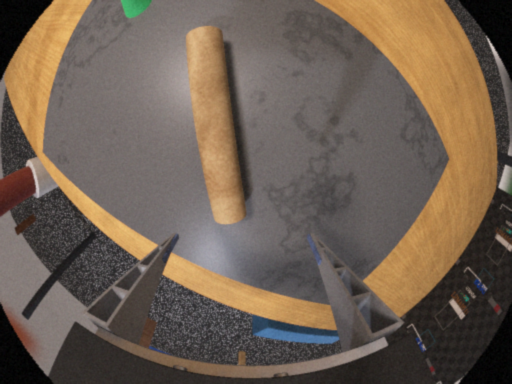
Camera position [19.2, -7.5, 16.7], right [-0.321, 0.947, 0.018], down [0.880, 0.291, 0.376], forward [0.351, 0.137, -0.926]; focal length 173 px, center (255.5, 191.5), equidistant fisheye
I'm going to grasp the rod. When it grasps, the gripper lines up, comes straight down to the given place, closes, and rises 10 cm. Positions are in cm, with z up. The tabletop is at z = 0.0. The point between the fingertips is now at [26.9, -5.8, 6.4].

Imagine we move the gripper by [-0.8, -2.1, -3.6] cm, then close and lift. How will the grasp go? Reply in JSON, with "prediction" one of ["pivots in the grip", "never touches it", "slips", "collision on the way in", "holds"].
{"prediction": "slips"}

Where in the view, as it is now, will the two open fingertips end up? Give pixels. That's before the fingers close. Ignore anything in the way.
[173, 200] and [280, 200]

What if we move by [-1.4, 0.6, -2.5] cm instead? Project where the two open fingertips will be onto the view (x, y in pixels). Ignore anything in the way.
[197, 208] and [312, 208]

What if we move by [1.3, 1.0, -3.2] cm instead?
[198, 229] and [301, 229]

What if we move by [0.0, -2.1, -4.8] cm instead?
[176, 201] and [275, 201]

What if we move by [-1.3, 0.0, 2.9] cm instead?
[164, 247] and [328, 248]
